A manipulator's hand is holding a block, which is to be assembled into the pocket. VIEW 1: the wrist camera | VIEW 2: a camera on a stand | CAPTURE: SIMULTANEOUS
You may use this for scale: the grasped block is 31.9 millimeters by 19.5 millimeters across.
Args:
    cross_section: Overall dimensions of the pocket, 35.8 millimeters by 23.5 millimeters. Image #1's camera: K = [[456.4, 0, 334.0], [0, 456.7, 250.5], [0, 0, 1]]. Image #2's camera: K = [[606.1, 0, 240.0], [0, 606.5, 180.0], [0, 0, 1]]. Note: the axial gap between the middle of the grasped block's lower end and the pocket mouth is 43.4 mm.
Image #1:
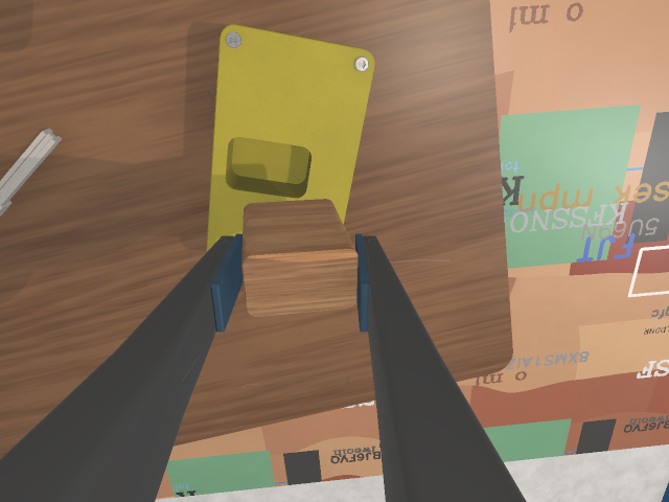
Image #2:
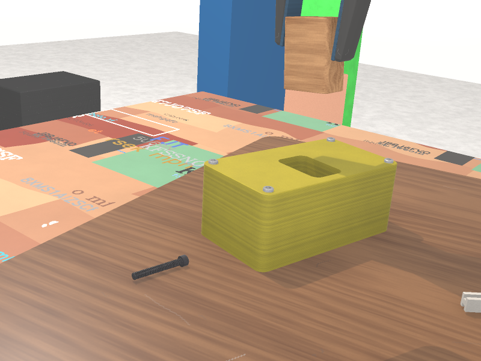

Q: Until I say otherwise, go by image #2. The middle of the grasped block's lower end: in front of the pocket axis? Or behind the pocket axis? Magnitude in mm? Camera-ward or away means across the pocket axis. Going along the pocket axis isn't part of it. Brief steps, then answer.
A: Image #2: leading end at x=313, y=89, pocket at x=309, y=165
Image #1: leading end at x=290, y=226, pocket at x=268, y=168
Let g be the gap along the axis, d the offset away from image #2's camera, and s the offset to the right in image #2
s ≈ -2.5 mm
In image #2 it looks 45.3 mm out along the axis: 0.95 g + 0.32 d = 45.3
In image #1 it looks 11.8 mm across the axis (right is positive): 0.76 d - 0.65 s = 11.8
Solving: g = 43.2 mm, d = 13.4 mm
Answer: 13.4 mm behind

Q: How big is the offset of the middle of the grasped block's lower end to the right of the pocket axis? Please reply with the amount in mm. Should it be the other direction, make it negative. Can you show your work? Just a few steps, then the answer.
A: Leading end at x=313, y=89, pocket at x=309, y=165
Gap along the axis ≈ 43.4 mm
Pushed straight in, it lands at x=306, y=158
Its miss has a component of 4.1 px to the left
Scale that way ≈ 1.65 px/mm
Offset = 4.1 / 1.65 = 2.5 mm
Answer: -2.5

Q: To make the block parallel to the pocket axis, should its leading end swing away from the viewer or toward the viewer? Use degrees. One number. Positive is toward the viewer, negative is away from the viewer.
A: -3

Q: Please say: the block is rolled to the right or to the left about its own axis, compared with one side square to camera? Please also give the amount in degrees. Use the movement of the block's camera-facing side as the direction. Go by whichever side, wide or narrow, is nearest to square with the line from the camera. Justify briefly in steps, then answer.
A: Across its leading end, its midline runs from x=291, y=87 to x=335, y=92
Square to the camera, that would run from x=286, y=89 to x=340, y=90
So it's rolled about 35° to the left
Answer: 35° left

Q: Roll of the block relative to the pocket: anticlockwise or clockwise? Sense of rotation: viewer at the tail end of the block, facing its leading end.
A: Anticlockwise

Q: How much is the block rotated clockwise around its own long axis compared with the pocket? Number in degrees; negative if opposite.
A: -10

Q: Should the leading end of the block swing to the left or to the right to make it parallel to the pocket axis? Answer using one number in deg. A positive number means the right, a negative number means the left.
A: -4

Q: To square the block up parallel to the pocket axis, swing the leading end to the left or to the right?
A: Left
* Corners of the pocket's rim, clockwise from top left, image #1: x=228, y=135, x=313, y=148, x=305, y=199, x=224, y=188
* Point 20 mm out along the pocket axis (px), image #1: x=265, y=182
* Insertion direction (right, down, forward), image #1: [-0.07, -0.43, 0.90]
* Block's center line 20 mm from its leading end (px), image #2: x=314, y=55
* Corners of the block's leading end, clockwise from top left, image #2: x=281, y=89, x=301, y=85, x=344, y=90, x=325, y=94
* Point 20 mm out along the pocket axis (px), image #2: x=312, y=133
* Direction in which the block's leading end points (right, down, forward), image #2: [0.00, 0.96, 0.29]
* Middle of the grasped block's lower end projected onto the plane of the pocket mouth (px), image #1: x=291, y=189

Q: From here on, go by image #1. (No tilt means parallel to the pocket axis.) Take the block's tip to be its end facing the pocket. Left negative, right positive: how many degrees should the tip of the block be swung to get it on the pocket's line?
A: 5°
